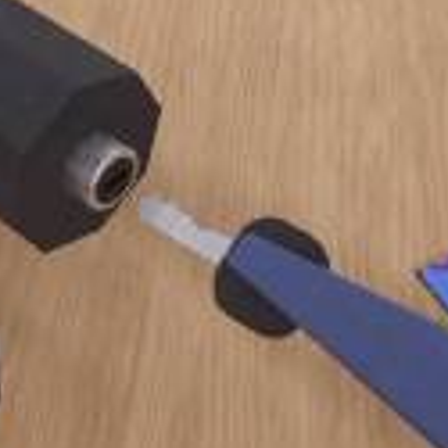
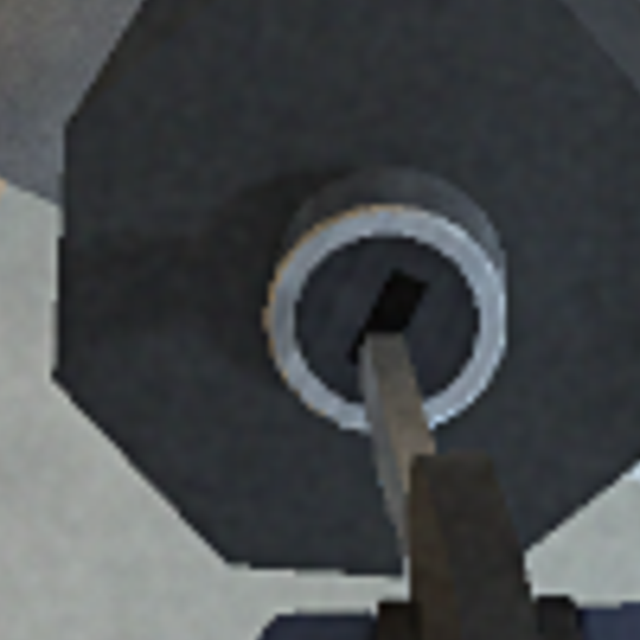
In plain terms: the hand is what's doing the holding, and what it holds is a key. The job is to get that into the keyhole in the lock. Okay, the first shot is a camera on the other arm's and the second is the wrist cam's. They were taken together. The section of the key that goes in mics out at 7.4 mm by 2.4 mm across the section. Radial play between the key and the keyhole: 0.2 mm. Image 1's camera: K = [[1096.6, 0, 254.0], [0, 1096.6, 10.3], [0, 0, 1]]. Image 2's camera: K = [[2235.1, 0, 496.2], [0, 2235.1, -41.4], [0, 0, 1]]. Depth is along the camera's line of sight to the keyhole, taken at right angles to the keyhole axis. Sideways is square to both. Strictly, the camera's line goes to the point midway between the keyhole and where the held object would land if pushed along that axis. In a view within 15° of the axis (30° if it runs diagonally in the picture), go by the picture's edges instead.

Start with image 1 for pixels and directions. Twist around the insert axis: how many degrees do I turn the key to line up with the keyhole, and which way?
28°, clockwise
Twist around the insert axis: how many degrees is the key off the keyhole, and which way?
28°, counterclockwise
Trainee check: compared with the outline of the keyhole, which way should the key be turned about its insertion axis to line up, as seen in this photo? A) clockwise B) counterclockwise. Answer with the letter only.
A
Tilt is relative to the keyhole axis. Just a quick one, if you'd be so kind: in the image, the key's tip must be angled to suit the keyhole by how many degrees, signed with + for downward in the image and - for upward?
-4°
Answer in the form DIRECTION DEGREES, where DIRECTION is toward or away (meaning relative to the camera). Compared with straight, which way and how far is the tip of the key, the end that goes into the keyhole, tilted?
away 8
